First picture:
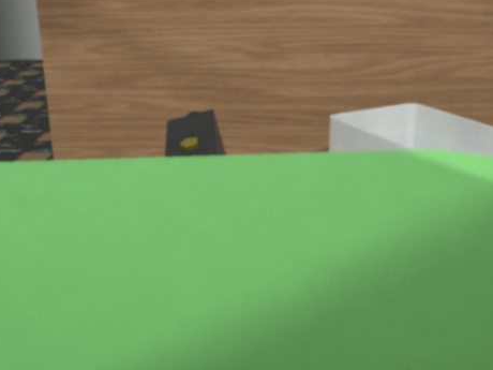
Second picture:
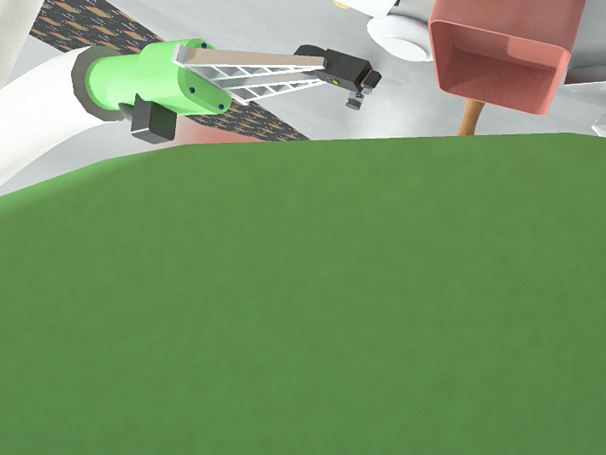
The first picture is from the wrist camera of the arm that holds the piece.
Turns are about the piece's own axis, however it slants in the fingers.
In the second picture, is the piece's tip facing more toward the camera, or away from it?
Toward

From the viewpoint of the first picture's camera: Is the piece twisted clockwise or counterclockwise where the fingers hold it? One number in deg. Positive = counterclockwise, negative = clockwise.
14
